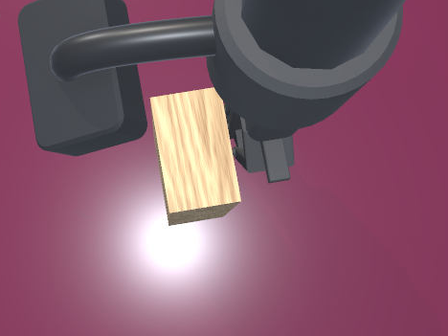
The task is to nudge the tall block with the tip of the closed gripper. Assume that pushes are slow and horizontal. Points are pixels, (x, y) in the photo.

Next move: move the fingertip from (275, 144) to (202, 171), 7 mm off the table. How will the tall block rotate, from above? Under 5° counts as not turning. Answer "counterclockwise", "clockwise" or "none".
none
